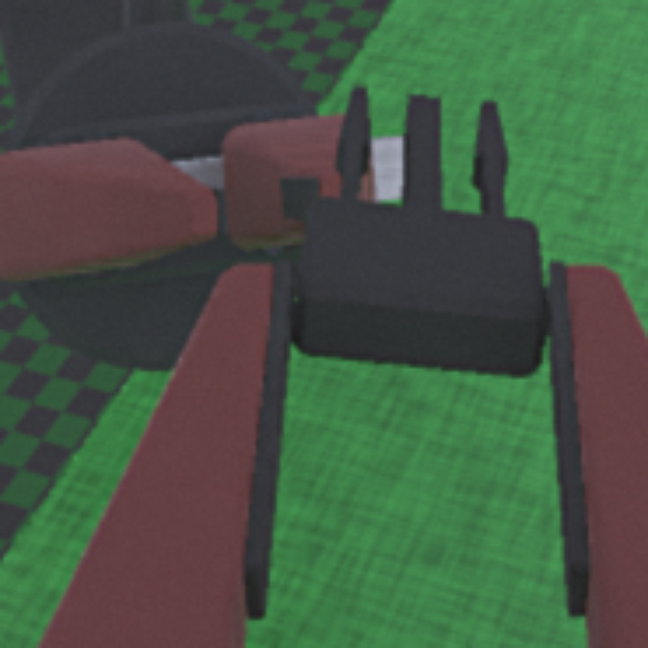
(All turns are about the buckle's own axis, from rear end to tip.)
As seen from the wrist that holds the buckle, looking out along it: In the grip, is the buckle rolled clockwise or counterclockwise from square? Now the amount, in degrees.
clockwise, 6.9 degrees
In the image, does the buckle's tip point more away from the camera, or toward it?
away
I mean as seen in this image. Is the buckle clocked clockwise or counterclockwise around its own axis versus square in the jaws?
clockwise
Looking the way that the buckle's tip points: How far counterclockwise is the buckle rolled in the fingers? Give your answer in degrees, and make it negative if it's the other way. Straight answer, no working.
-6.9
